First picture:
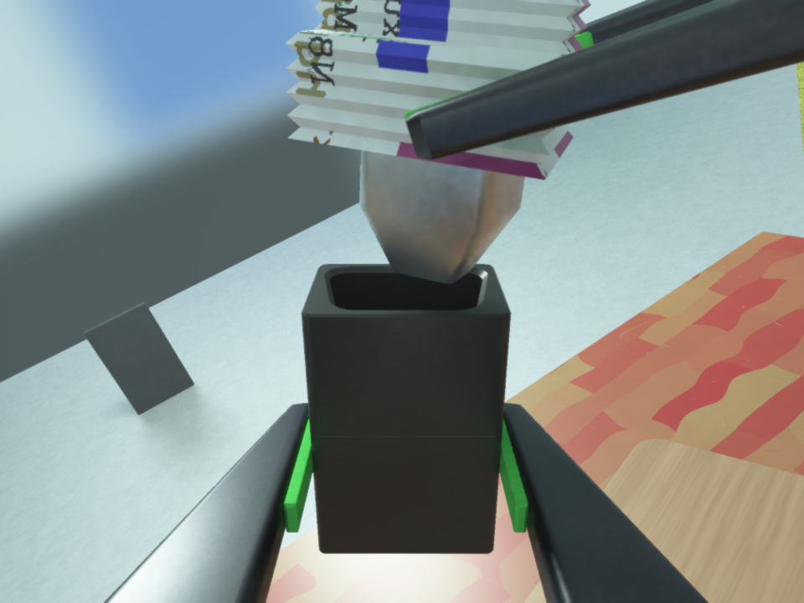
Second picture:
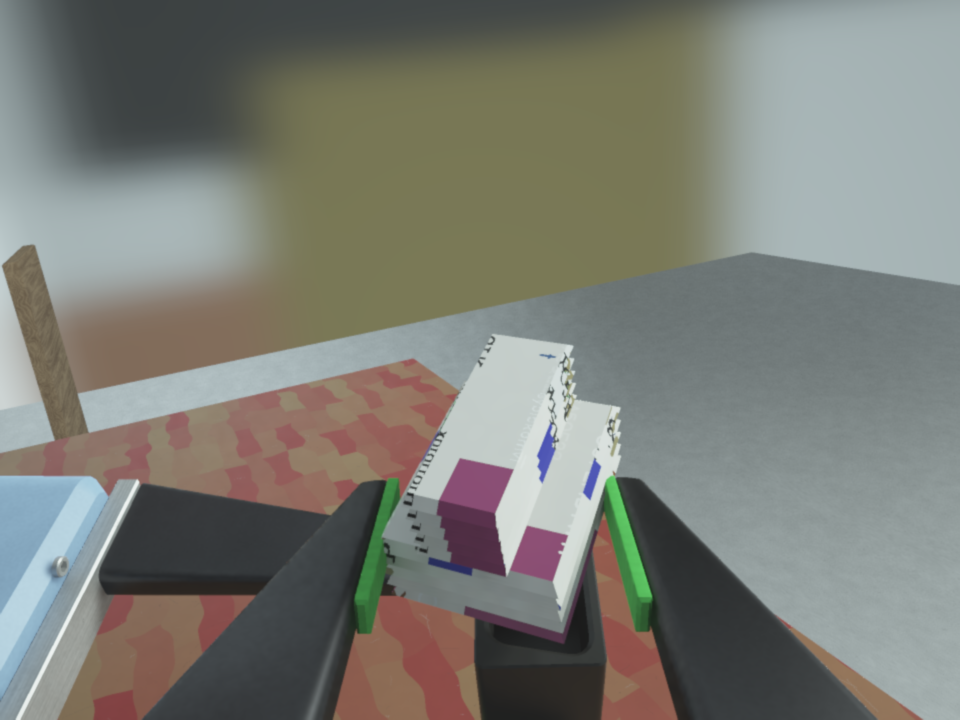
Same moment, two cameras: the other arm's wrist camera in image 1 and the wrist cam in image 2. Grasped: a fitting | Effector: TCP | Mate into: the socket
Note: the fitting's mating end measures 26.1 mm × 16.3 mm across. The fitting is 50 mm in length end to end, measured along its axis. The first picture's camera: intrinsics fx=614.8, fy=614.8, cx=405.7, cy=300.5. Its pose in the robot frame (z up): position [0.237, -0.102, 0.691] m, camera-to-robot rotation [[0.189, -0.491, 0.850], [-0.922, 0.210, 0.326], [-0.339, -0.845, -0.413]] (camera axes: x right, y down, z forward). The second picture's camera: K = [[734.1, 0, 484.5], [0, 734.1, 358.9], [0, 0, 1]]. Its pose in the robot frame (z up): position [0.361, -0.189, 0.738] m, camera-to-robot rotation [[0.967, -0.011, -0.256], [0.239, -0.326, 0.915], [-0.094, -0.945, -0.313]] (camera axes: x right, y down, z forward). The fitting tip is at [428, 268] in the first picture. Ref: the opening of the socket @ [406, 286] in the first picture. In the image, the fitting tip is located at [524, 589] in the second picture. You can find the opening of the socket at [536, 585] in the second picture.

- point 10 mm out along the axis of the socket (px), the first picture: [406, 232]
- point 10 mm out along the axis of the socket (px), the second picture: [535, 554]
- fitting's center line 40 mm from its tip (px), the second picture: [501, 455]
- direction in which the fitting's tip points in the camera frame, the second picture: [0.13, 0.74, 0.66]
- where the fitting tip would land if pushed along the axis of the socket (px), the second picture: [525, 602]
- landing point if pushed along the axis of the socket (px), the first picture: [428, 291]
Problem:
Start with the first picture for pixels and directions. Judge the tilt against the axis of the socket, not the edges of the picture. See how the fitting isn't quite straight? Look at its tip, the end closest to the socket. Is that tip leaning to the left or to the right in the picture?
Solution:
Left
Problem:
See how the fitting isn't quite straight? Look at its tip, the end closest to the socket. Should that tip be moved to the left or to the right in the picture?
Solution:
Right
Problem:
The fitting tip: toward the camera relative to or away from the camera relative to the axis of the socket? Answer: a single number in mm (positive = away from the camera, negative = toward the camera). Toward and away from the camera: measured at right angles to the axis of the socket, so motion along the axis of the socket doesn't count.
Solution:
-2.2
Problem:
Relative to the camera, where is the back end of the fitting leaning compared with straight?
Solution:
Toward the camera
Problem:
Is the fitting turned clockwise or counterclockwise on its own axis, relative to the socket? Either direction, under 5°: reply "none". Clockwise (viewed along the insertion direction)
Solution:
clockwise
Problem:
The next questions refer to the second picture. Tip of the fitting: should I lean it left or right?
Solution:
Left.
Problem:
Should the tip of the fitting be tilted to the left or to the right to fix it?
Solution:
The tip should be tilted to the left.
